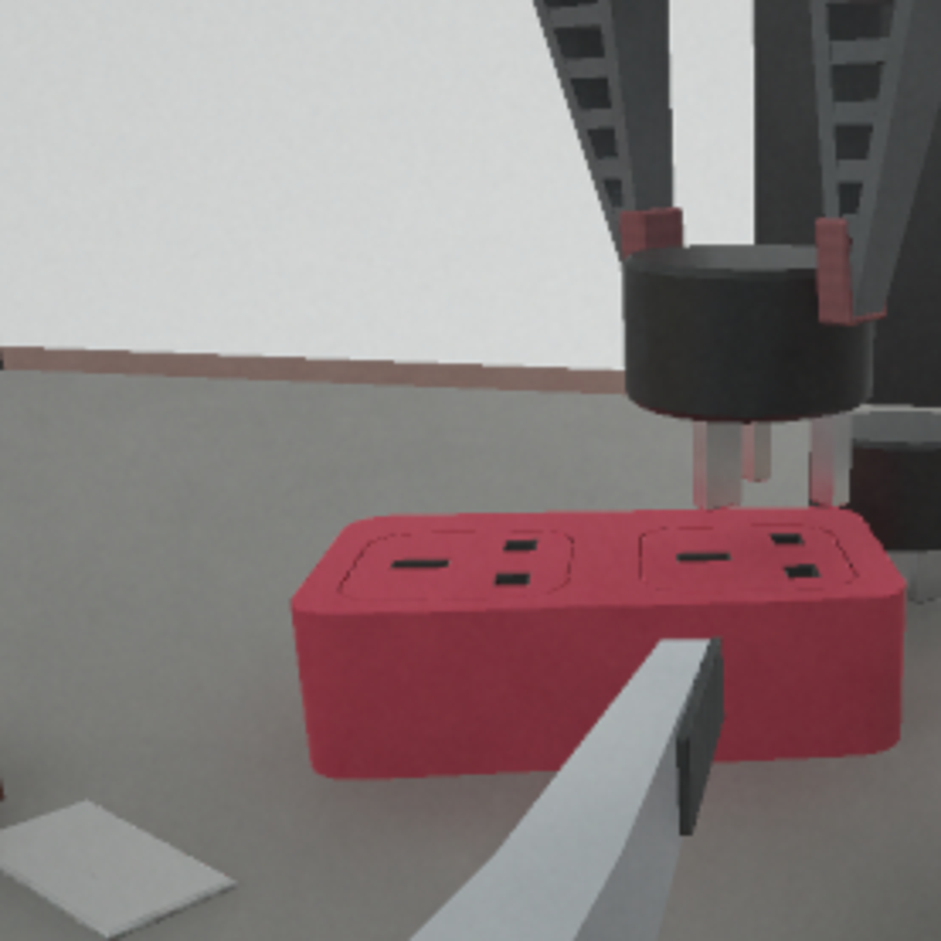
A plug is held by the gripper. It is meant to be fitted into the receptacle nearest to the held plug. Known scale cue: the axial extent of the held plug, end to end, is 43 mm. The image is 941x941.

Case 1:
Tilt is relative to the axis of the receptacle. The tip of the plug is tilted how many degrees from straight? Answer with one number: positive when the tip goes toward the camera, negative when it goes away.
-2°

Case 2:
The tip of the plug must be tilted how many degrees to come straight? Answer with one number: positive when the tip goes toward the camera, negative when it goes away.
+2°

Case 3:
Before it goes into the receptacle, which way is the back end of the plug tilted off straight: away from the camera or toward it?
The back end is tilted 2° toward the camera.

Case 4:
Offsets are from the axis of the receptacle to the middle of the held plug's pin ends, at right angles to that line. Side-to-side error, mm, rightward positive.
1.3 mm

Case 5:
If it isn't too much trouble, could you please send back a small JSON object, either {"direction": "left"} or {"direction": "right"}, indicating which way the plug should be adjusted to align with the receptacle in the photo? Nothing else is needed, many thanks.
{"direction": "left"}

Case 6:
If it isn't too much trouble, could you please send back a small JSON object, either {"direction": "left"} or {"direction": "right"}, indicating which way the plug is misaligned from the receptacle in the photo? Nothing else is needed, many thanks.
{"direction": "right"}
